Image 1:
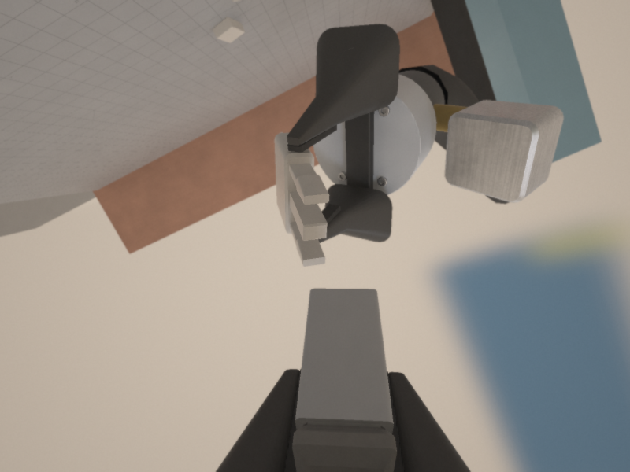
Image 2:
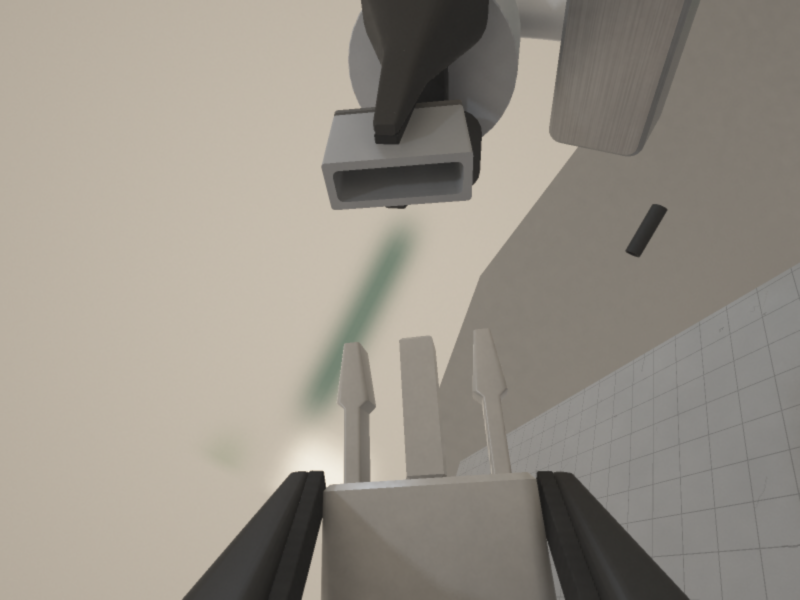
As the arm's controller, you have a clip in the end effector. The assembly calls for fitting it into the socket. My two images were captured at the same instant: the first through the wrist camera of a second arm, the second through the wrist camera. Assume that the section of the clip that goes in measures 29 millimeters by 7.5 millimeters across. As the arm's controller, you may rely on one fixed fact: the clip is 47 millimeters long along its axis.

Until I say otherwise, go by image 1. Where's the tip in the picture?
(315, 232)
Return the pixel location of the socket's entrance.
(343, 347)
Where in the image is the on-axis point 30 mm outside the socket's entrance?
(343, 260)
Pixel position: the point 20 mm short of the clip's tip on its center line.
(301, 201)
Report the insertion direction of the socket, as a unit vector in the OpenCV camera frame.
[-0.07, 0.56, -0.83]
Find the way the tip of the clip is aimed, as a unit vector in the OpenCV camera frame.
[0.24, 0.56, -0.79]
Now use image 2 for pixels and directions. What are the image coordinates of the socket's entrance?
(398, 182)
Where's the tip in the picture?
(417, 342)
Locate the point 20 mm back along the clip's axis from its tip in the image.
(426, 458)
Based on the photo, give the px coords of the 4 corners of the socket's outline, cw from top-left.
(331, 171), (463, 161), (462, 193), (338, 202)
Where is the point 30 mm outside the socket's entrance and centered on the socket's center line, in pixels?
(397, 272)
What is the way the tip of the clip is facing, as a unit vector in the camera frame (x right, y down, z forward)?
[-0.05, -0.91, 0.42]
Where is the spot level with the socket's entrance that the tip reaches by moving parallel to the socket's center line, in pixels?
(414, 212)
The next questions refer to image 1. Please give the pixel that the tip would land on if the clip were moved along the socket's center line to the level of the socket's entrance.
(303, 337)
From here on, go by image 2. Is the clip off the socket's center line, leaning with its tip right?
no
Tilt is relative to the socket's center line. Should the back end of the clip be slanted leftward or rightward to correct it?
It should be slanted leftward.
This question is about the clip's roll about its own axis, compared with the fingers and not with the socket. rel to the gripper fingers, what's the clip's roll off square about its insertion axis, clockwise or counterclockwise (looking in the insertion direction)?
counterclockwise
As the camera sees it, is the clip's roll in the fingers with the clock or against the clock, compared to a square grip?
against the clock
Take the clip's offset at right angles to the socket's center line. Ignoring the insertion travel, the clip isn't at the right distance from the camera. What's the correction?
Bring it closer to the camera.
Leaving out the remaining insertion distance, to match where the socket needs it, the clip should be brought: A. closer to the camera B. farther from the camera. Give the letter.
A
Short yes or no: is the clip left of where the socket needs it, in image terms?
No
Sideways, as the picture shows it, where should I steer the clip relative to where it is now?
Further left
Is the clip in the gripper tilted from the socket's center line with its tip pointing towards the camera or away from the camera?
towards
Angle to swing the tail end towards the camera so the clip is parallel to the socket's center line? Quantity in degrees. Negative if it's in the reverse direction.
18
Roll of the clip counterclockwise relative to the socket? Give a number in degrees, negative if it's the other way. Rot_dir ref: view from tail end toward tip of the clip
5
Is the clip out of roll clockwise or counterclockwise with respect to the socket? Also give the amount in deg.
5° counterclockwise
